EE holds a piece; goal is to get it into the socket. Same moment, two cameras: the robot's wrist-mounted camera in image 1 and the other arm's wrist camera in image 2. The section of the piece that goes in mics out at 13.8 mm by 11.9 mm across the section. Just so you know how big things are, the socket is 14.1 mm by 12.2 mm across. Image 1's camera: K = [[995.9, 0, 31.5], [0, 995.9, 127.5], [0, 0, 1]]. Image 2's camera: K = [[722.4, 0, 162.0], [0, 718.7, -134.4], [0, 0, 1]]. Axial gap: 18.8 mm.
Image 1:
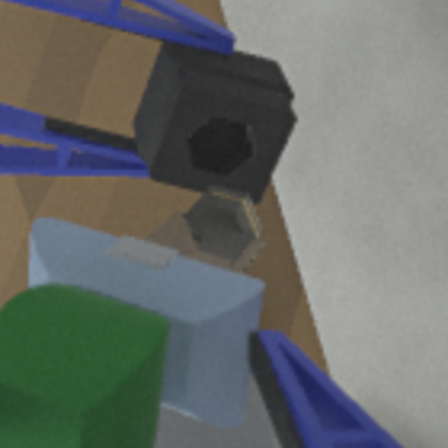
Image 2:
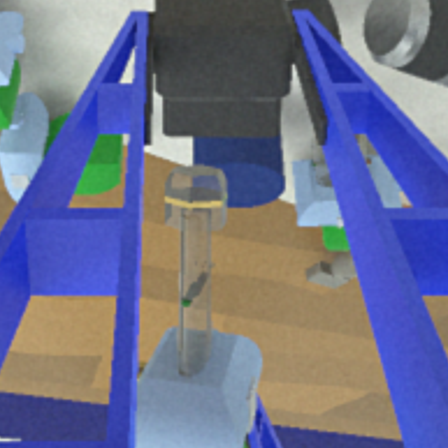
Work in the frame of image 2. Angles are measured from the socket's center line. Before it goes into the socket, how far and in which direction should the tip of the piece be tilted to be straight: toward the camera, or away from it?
30.1° toward the camera

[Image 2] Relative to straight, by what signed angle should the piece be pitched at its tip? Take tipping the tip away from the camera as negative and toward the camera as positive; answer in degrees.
+30.1°

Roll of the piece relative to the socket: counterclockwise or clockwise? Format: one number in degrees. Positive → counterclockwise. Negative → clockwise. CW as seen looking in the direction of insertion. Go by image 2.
14.3

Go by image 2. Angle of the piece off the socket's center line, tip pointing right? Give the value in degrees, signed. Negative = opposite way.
-1.3

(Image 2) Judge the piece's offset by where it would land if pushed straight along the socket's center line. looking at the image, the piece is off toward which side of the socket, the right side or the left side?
the left side

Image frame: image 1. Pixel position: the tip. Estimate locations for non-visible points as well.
(230, 214)

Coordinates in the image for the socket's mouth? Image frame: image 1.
(221, 147)

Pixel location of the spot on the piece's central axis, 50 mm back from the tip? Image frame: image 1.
(115, 341)

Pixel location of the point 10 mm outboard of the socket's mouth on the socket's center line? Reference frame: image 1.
(229, 173)

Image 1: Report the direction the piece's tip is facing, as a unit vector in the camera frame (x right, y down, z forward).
[0.50, -0.30, 0.81]

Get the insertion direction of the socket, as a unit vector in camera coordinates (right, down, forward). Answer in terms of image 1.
[0.01, -0.47, 0.88]

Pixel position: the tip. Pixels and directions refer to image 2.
(196, 170)

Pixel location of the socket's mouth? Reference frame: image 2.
(217, 96)

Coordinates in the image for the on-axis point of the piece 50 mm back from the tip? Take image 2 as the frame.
(194, 437)

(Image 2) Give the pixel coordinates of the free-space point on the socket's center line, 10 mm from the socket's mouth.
(215, 136)

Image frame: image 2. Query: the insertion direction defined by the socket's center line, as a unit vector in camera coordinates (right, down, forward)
[0.00, -0.95, -0.33]

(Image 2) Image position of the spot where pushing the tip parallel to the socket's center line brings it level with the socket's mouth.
(197, 95)

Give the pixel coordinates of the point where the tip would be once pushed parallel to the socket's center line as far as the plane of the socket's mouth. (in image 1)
(215, 164)

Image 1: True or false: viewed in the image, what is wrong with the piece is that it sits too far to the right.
False

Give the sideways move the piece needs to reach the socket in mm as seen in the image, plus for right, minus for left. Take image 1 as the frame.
+2.2 mm
